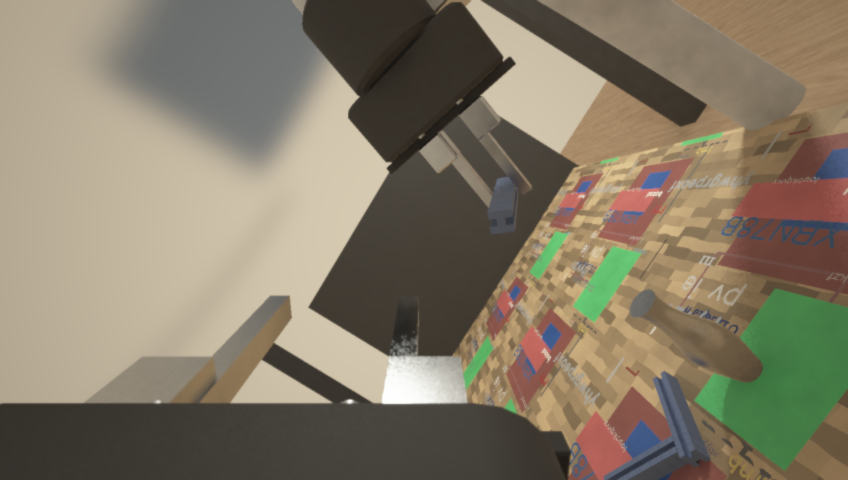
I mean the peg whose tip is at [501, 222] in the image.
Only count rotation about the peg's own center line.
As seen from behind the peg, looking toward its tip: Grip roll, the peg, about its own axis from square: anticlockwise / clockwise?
Anticlockwise
